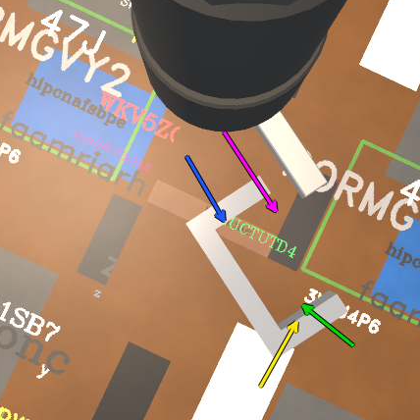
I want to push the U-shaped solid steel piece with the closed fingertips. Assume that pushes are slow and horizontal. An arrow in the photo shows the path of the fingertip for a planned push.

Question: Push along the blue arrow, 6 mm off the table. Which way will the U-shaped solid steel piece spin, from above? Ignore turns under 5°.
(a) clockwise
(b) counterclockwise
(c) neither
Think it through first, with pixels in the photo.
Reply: The push goes from (187, 157) to (223, 220).
In the photo, it goes mostly down.
The center of mass is at (254, 273).
The push's line passes through the center of mass.
Pushing down, through the center of mass, slides it with almost no turn.
Answer: c
